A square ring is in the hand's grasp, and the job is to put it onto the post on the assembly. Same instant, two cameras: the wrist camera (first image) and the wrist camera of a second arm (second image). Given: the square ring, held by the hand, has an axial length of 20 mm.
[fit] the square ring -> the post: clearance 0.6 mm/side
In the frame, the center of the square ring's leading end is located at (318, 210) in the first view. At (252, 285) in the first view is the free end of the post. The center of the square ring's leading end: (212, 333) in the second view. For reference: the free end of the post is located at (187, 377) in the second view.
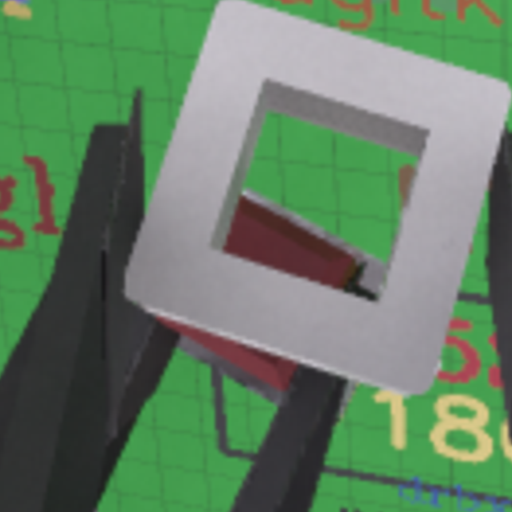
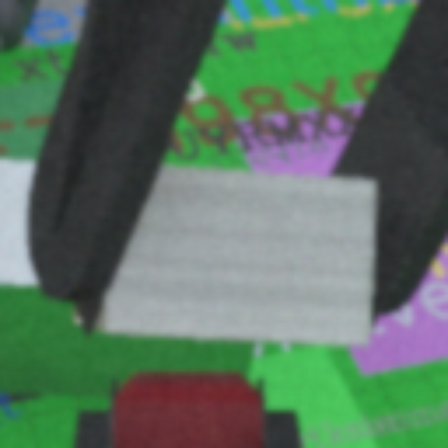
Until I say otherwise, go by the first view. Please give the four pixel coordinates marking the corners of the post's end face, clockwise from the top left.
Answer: (231, 207), (329, 261), (275, 366), (175, 310)

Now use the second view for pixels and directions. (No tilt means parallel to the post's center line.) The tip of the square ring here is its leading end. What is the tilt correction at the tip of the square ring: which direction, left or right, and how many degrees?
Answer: Right, 3°

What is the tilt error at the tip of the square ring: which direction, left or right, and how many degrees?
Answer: Left, 3°

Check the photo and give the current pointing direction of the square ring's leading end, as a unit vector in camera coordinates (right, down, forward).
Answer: [-0.06, 0.99, -0.11]

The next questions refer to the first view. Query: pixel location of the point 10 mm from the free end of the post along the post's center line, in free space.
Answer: (244, 279)

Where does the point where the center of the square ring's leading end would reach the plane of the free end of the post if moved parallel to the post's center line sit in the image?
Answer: (321, 214)

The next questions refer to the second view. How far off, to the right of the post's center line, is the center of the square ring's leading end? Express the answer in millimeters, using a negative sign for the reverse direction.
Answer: 3

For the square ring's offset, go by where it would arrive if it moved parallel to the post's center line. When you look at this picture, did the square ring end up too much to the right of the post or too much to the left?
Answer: right

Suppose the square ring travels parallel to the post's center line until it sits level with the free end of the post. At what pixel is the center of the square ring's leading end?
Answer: (212, 369)

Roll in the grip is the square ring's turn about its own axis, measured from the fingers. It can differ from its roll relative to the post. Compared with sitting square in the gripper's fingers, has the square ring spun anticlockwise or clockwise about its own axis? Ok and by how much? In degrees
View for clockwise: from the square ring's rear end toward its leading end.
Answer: clockwise, 16°

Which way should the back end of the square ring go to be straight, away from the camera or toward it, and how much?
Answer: Toward the camera, 2 degrees.

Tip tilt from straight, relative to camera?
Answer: 2° toward the camera.

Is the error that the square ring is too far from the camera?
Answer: Yes

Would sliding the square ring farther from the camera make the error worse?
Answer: Yes

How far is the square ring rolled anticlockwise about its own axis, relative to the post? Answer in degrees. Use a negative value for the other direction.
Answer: 11

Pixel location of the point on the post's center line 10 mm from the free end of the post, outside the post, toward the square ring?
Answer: (187, 295)

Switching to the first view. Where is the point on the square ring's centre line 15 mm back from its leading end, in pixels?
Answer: (320, 194)

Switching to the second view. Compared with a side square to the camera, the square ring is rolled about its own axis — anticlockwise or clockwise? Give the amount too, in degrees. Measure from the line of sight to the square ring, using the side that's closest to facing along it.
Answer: anticlockwise, 12°

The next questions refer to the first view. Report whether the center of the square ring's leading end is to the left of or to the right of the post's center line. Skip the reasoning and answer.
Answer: right

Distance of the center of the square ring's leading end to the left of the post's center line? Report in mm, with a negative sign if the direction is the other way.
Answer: -8
